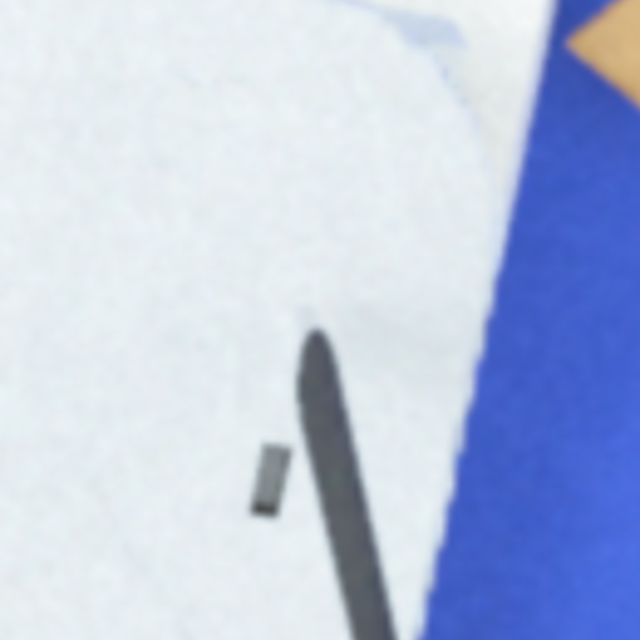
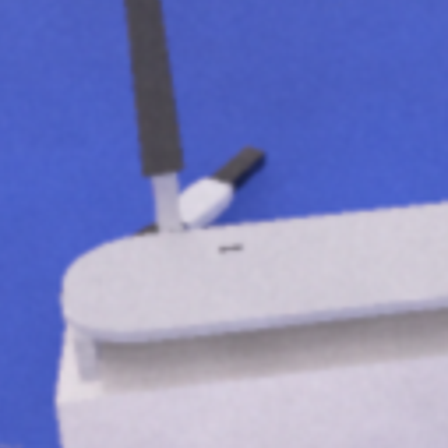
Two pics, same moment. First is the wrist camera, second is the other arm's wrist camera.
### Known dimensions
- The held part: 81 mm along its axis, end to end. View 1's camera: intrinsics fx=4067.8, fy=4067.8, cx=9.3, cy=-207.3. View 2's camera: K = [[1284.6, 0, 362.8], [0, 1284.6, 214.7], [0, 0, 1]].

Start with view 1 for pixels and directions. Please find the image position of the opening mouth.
(270, 481)
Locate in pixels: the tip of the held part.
(306, 338)
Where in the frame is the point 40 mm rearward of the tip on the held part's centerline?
(366, 601)
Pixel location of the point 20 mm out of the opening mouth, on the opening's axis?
(291, 609)
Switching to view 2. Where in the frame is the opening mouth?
(230, 248)
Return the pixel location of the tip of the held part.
(170, 230)
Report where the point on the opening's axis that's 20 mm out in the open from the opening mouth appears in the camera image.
(219, 135)
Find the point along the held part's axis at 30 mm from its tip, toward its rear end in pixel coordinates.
(149, 53)
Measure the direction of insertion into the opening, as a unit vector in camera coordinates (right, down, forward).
[0.05, 0.91, 0.40]
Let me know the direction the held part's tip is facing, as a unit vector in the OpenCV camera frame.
[0.05, 0.92, 0.40]
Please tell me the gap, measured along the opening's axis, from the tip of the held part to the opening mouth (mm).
4.5 mm
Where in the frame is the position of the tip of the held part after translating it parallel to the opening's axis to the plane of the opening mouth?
(173, 255)
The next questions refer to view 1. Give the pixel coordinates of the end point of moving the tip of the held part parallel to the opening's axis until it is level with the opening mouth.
(300, 314)
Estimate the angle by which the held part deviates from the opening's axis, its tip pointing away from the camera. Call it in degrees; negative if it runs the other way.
-0.1
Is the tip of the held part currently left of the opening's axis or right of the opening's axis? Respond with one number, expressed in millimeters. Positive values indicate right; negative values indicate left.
3.3
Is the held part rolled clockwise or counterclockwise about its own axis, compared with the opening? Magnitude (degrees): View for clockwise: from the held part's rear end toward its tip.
counterclockwise, 13.8°
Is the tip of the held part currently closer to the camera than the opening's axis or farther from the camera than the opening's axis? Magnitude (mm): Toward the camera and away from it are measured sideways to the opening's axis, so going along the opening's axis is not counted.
closer, 8.8 mm
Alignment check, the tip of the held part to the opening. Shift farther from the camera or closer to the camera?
farther
